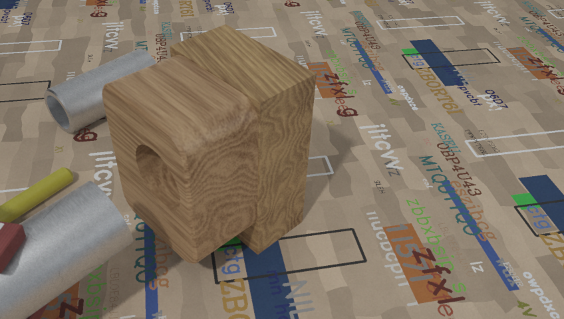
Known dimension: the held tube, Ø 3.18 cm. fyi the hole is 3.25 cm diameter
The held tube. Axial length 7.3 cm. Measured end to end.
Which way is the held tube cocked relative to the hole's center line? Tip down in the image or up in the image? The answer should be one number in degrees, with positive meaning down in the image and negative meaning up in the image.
-5

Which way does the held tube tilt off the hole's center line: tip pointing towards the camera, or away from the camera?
towards

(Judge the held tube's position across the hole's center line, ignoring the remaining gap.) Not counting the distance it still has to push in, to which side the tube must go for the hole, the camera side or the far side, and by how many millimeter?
To the camera side, 7.0 mm.

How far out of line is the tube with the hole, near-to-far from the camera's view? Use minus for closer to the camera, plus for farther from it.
+7.0 mm

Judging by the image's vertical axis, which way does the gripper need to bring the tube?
Up
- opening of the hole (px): (157, 178)
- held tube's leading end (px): (110, 212)
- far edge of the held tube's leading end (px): (103, 215)
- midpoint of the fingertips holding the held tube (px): (25, 285)
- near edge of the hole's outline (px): (170, 171)
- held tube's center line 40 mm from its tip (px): (21, 271)
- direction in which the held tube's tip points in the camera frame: [0.71, -0.53, 0.48]
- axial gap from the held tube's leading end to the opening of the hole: 22.9 mm
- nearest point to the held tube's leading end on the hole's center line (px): (110, 203)
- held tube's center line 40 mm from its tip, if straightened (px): (17, 264)
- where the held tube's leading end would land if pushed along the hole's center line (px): (155, 186)
